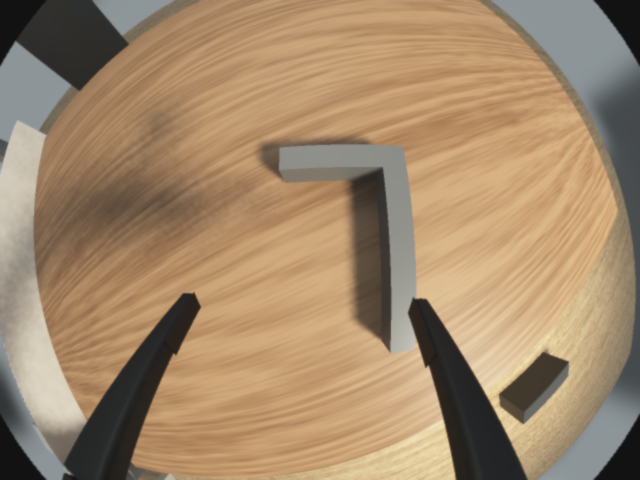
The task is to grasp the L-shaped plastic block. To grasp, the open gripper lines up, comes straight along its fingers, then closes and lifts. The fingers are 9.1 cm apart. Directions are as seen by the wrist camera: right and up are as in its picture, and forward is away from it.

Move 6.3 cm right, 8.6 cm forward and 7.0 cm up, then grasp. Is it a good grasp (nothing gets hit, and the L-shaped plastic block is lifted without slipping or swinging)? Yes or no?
Yes

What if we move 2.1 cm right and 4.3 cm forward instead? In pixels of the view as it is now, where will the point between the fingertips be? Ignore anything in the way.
(341, 285)

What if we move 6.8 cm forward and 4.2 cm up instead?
(307, 218)
